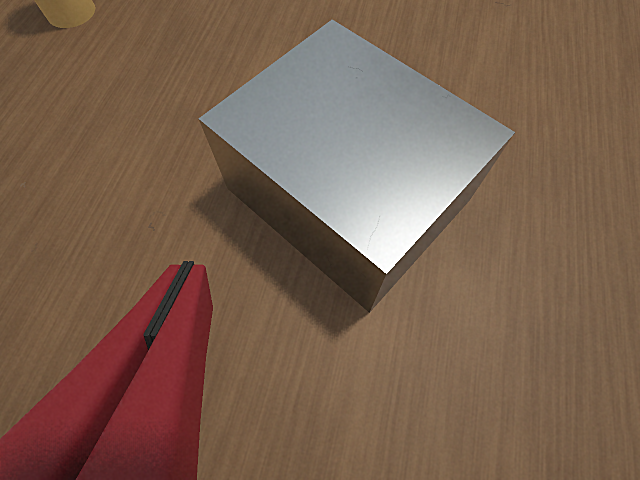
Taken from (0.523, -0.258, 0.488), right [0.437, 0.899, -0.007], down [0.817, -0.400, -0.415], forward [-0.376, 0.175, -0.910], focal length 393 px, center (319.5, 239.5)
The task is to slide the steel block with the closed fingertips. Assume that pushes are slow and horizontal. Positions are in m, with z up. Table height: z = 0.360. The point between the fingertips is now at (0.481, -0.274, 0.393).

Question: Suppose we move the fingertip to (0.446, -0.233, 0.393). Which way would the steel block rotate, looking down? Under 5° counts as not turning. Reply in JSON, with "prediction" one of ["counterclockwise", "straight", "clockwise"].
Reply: {"prediction": "clockwise"}

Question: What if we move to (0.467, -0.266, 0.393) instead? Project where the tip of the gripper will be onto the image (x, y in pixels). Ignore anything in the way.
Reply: (206, 226)

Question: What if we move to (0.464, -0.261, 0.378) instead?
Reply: (231, 234)

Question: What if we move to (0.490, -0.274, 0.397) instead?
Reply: (200, 311)

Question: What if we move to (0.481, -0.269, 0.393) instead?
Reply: (212, 275)
